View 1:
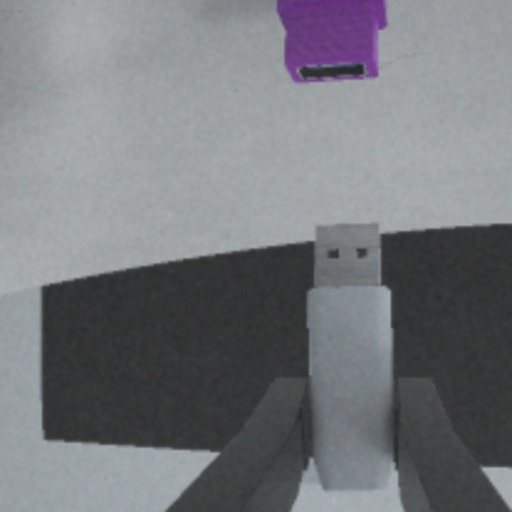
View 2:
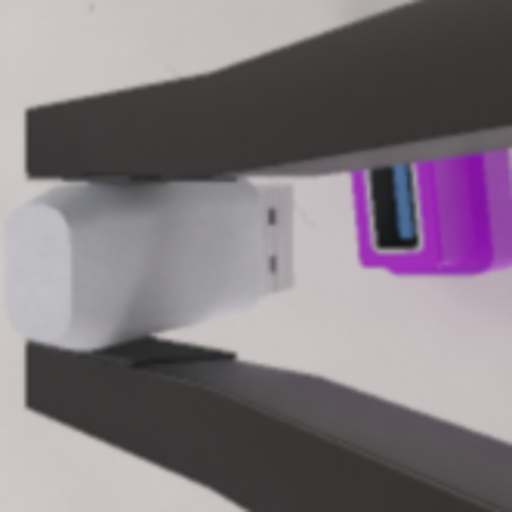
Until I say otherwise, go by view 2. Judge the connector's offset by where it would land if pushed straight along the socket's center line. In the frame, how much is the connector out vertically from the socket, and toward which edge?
2.8 mm, toward the bottom edge

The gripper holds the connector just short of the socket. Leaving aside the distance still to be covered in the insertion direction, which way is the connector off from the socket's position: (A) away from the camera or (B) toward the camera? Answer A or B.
A

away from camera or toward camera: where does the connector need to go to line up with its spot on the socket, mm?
toward camera, 1.9 mm

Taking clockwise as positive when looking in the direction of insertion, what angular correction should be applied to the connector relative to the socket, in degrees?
-5°
